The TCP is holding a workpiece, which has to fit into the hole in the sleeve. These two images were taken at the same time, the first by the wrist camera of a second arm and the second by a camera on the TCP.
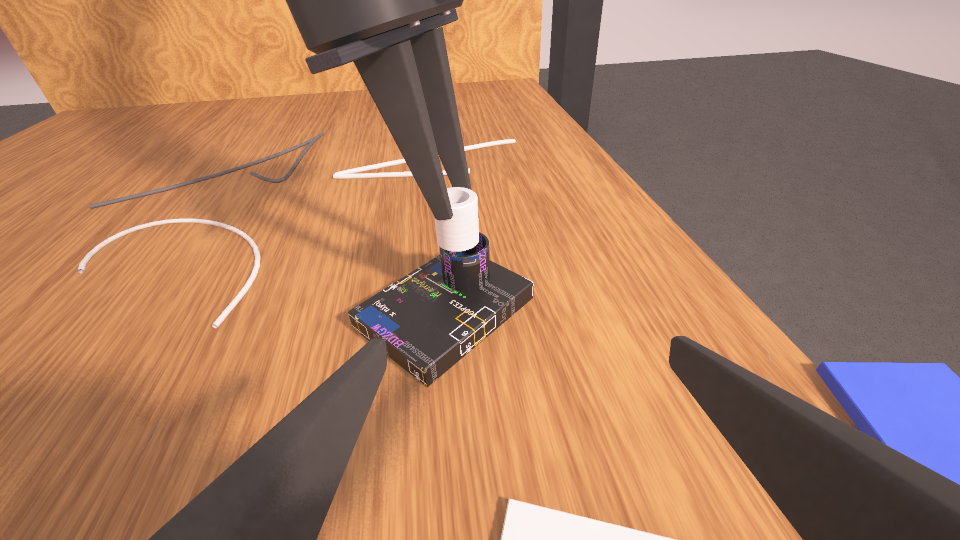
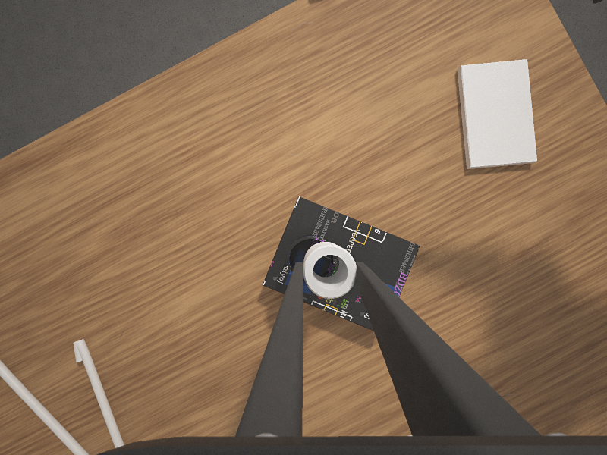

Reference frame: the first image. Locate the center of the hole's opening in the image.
(464, 242)
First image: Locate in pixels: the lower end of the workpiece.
(458, 239)
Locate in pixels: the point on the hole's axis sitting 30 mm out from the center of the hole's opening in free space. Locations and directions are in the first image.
(461, 202)
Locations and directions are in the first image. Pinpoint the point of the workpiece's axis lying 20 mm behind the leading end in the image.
(456, 211)
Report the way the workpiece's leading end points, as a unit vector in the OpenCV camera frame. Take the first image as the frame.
[0.03, 0.78, 0.62]
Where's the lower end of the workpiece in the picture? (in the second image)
(325, 263)
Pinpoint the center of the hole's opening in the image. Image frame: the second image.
(311, 261)
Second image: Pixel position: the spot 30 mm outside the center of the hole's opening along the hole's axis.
(312, 269)
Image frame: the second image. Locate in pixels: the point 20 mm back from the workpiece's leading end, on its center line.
(328, 268)
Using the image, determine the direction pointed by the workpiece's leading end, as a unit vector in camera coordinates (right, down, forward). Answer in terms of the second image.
[0.01, 0.00, 1.00]
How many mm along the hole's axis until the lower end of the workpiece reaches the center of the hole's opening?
8.0 mm
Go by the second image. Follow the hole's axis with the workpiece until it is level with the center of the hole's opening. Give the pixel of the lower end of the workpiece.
(324, 261)
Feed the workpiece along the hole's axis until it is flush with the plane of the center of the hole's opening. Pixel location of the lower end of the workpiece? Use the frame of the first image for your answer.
(459, 249)
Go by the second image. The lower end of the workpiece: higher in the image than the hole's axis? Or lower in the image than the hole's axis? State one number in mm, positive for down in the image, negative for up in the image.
0.1
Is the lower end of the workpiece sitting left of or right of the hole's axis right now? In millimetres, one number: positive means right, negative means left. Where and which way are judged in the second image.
8.6
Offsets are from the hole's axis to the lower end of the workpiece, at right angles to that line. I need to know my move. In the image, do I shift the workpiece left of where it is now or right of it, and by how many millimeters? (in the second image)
Left of it, 8.6 mm
